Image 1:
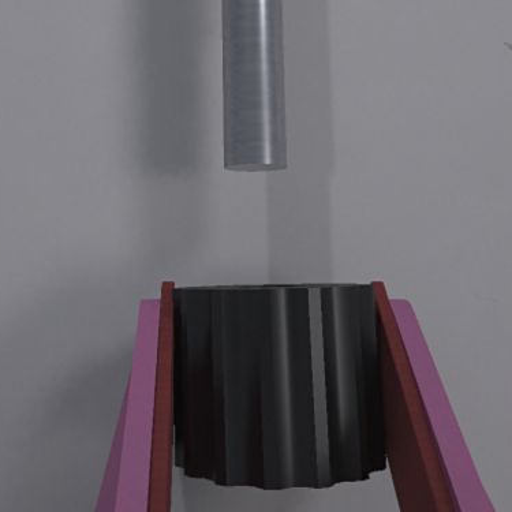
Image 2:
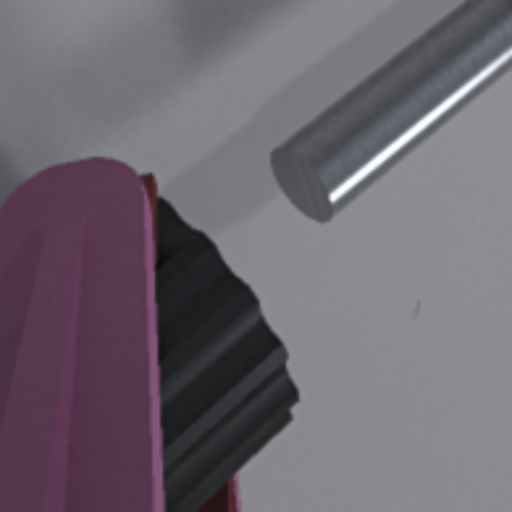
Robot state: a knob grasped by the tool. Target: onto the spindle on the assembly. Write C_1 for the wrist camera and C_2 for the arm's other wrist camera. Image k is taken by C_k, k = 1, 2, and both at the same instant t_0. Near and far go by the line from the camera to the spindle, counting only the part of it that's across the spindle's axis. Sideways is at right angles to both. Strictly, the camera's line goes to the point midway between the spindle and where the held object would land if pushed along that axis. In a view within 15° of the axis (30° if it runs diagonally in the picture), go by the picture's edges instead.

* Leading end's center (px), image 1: (272, 286)
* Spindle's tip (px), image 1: (255, 167)
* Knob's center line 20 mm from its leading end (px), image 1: (279, 451)
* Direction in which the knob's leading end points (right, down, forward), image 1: [-0.02, -0.98, 0.21]
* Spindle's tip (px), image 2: (301, 185)
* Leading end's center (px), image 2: (197, 303)
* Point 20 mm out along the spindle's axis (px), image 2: (145, 310)
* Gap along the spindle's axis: 16 mm
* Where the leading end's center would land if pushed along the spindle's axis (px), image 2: (317, 205)
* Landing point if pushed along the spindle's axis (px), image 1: (269, 166)
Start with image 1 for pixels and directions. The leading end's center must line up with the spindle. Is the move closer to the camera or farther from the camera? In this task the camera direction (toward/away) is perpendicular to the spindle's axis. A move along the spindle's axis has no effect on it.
Farther
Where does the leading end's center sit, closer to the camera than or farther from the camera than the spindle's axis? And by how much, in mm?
Closer, 2 mm
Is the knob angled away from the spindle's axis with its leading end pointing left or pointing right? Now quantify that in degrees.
Left, 0.9 degrees
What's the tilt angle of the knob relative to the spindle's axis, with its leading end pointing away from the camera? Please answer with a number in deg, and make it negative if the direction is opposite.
0.0
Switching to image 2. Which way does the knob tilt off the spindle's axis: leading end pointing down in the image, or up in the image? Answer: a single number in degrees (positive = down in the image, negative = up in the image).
-0.7
